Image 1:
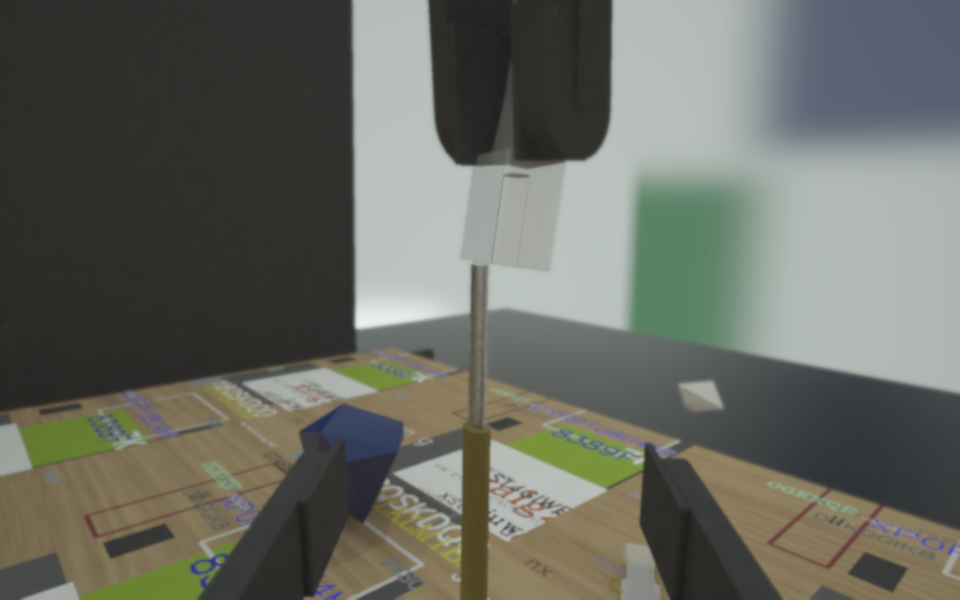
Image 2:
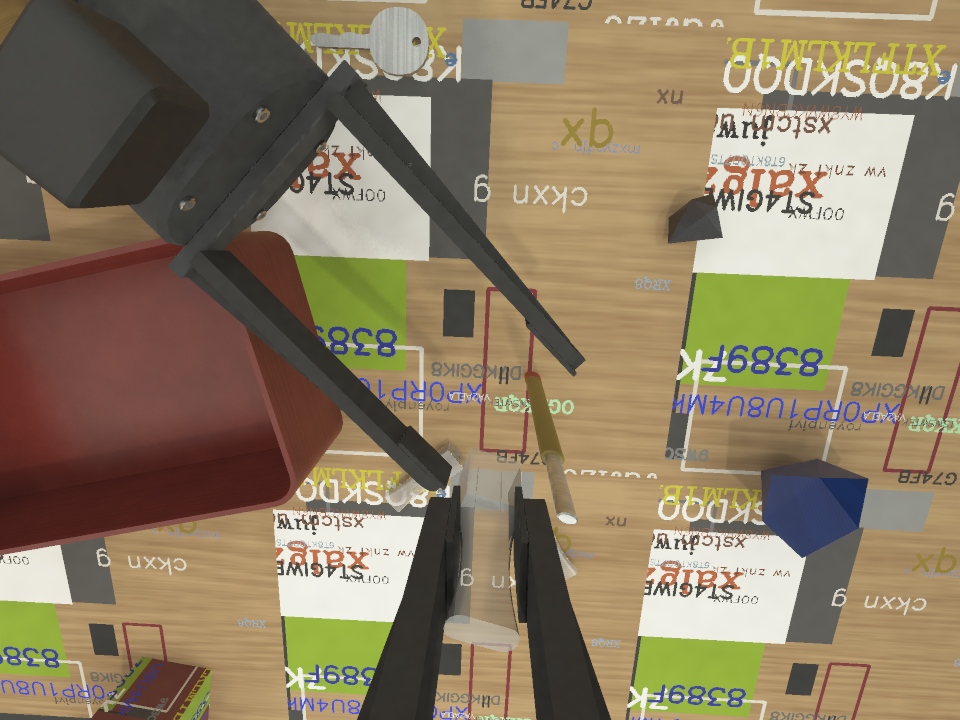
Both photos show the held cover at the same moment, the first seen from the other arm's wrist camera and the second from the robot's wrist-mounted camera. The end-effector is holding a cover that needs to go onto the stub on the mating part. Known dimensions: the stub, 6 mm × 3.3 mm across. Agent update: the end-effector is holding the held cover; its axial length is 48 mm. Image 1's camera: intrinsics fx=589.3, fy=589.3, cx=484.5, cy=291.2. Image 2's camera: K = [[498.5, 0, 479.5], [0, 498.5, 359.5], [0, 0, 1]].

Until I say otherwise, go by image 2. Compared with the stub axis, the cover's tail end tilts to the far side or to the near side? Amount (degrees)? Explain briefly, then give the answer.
If it were straight, the cover would be seen about 28° from end-on
It's seen about 36° from end-on
Its tail end leans 36 - 28 = 8° to the far side, so its leading end points to the near side
Final answer: 8° to the far side

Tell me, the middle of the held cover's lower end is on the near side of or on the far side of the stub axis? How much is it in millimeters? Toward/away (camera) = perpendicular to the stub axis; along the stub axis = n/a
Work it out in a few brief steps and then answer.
Image 2: leading end at [489, 470], stub at [567, 519]
Image 1: leading end at [503, 265], stub at [479, 262]
Let g be the gap along the axis, d the offset away from image 2's camera, and s the offset to the right in image 2
s ≈ -19.1 mm
In image 2 it looks -15.9 mm out along the axis: 0.55 g + 0.83 d + 0.1 s = -15.9
In image 1 it looks -0.5 mm out along the axis: 1.0 g + 0.07 d + 0.05 s = -0.5
Solving: g = 1.7 mm, d = -18.0 mm
Final answer: 18.0 mm to the near side

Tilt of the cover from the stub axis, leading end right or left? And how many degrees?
2° right

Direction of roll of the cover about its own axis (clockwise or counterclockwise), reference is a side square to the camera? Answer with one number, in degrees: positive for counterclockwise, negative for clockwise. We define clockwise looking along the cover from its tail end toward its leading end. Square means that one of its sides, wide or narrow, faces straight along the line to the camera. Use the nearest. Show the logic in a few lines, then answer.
Across its leading end, its midline runs from [464, 463] to [514, 478]
Square to the camera, that would run from [463, 469] to [515, 472]
So it's rolled about 17° clockwise
Final answer: -17

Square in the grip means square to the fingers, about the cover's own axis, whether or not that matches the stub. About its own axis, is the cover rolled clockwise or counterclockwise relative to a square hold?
clockwise

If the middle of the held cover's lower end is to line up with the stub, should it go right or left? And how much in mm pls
19.1 mm right

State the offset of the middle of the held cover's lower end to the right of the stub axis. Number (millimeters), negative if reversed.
-19.1
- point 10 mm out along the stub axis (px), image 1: [480, 216]
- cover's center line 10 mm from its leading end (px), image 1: [511, 208]
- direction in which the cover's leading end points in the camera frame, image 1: [-0.14, 0.99, 0.04]
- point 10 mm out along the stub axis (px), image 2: [573, 541]
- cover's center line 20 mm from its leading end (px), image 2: [487, 524]
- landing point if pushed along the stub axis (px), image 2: [489, 467]
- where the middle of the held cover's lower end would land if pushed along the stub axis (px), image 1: [503, 275]

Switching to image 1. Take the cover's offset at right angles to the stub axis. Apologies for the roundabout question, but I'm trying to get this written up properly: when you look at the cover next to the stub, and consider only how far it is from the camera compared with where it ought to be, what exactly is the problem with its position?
It's too close to the camera
